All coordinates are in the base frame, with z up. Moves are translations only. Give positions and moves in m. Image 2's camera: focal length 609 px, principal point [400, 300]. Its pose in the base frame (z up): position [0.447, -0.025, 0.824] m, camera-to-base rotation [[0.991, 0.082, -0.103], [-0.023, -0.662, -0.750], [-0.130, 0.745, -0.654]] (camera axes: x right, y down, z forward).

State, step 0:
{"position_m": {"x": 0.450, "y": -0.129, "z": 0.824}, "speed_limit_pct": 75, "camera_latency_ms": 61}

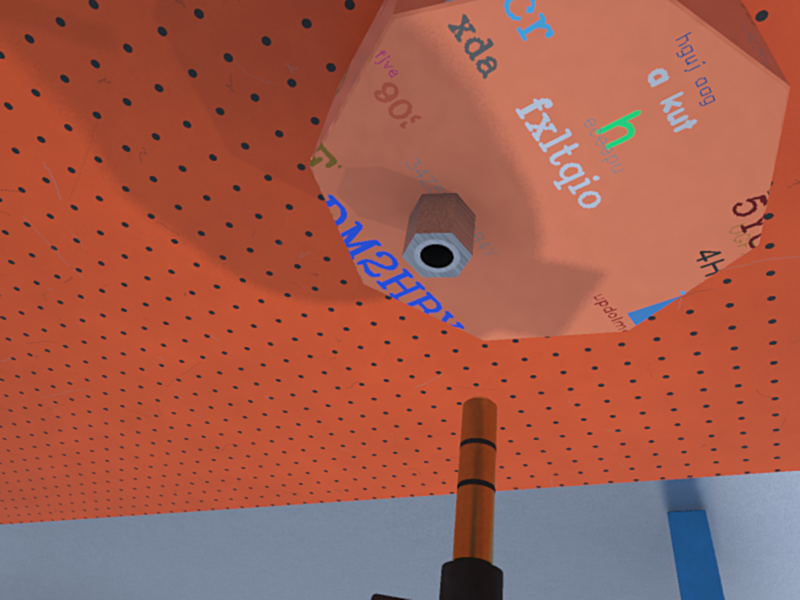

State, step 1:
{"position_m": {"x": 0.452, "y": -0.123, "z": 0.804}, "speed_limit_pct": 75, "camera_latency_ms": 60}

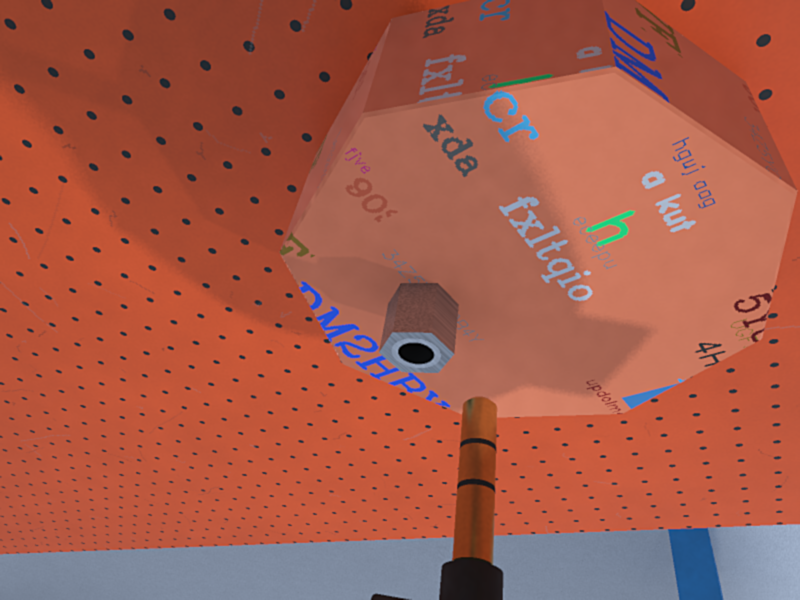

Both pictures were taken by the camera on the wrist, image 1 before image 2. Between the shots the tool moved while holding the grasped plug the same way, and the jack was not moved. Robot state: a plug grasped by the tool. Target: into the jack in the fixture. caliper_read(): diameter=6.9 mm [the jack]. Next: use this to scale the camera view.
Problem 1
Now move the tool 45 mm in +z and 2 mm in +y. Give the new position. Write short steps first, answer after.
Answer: Now at {"x": 0.452, "y": -0.123, "z": 0.804}
Move by {"x": 0.000, "y": 0.002, "z": 0.045}
x: 0.452 + 0.000 = 0.452
y: -0.123 + 0.002 = -0.121
z: 0.804 + 0.045 = 0.849
=> {"x": 0.452, "y": -0.121, "z": 0.849}
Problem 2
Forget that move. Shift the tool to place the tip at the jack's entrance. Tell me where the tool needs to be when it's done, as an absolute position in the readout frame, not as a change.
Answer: {"x": 0.439, "y": -0.117, "z": 0.798}
